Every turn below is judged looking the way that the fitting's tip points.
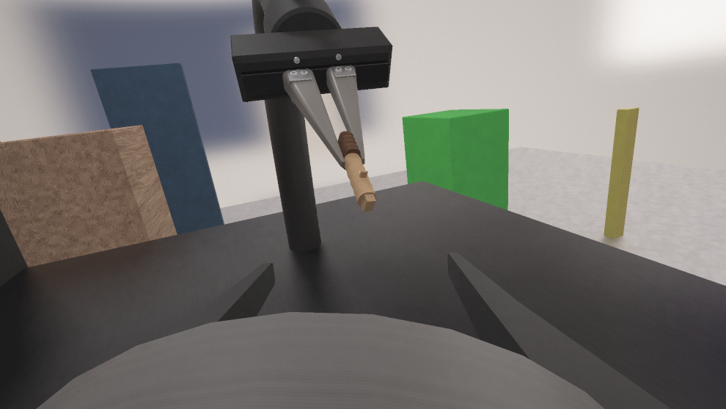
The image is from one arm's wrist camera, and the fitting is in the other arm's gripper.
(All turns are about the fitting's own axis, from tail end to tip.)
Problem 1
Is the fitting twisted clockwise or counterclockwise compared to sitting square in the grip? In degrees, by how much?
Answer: Counterclockwise, 12 deg
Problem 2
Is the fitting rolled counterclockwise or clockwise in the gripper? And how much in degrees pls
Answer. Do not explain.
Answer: Counterclockwise, 12 deg
